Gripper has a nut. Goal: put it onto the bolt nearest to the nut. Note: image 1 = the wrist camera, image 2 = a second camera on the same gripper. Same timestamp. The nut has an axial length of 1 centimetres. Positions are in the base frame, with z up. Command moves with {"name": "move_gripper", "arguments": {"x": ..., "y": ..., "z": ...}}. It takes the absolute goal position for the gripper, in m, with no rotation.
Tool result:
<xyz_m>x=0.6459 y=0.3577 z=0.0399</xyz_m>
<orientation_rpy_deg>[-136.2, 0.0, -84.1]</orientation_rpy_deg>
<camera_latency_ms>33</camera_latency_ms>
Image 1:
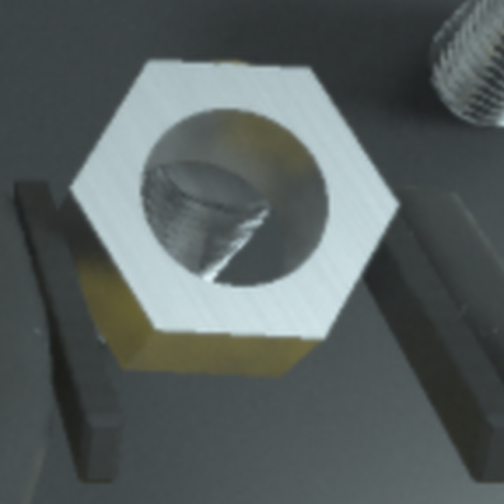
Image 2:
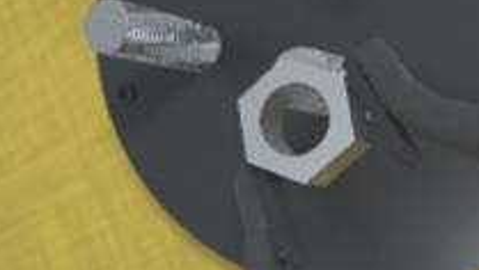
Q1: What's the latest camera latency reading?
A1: 33 ms
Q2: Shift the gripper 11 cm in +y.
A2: {"name": "move_gripper", "arguments": {"x": 0.6459, "y": 0.4677, "z": 0.0399}}
